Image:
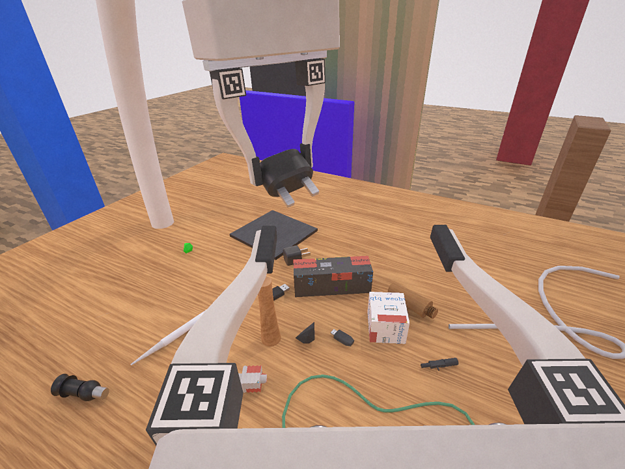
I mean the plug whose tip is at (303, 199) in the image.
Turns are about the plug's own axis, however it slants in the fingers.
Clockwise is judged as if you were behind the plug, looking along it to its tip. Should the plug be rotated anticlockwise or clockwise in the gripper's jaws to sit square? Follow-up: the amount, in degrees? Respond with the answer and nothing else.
Anticlockwise, 10.8°
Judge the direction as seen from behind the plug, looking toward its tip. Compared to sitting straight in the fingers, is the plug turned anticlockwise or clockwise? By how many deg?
Clockwise, 10.8°
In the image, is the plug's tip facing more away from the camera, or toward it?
Toward
